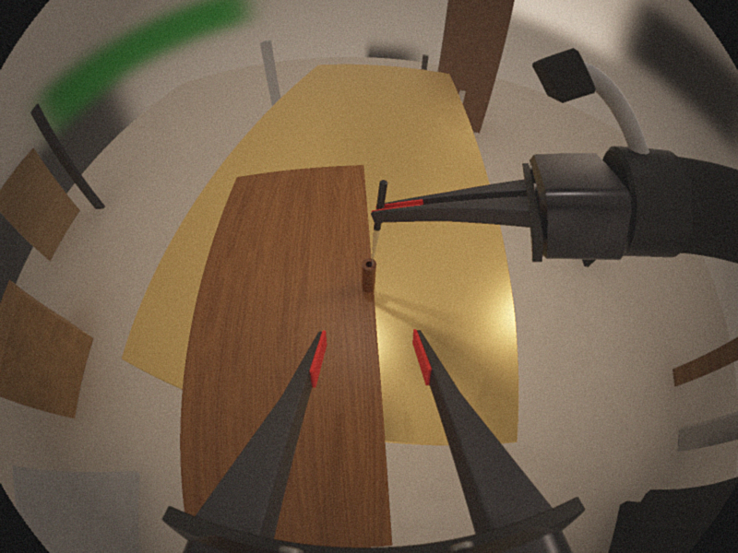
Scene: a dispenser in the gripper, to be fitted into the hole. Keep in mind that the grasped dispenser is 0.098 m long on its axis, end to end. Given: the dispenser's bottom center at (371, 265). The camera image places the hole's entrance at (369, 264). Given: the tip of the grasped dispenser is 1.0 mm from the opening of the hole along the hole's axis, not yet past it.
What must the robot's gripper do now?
Swing the dispenser's rear end 3.8° left and 10.4° to the near side, pivoting on its bottom. Move the dispenser 3 mm left and 2 mm to the far side. Then push it straight in.
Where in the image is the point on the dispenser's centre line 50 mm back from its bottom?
(377, 227)
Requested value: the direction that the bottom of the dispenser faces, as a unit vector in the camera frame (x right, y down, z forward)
[-0.09, 0.64, 0.76]
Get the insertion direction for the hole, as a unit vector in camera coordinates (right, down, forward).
[-0.02, 0.50, 0.87]
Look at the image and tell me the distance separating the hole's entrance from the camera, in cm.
27.1 cm
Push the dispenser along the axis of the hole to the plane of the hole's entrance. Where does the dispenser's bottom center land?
(371, 266)
